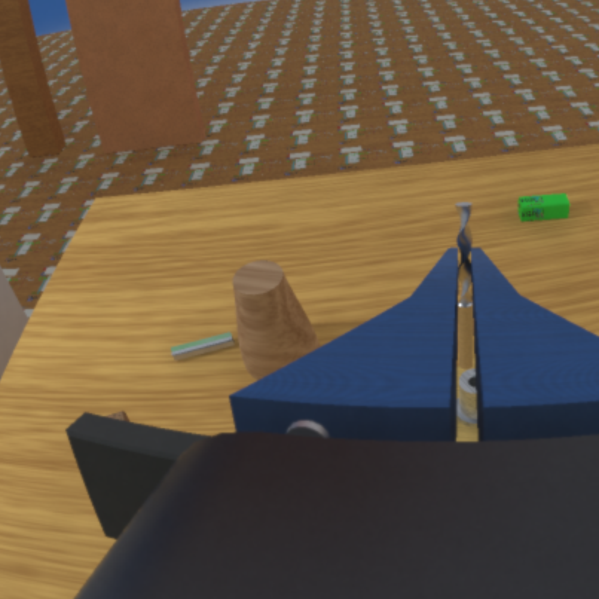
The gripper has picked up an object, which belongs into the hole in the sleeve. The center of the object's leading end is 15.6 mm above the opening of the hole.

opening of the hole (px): (475, 380)
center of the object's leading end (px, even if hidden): (466, 365)
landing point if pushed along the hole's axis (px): (466, 392)
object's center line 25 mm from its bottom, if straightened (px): (465, 314)

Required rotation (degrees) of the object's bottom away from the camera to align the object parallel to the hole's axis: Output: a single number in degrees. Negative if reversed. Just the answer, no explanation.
5

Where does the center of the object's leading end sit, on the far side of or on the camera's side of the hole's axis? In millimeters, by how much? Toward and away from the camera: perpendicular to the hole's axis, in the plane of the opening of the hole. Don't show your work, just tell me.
5.5 mm to the camera's side

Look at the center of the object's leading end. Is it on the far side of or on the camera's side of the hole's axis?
camera's side
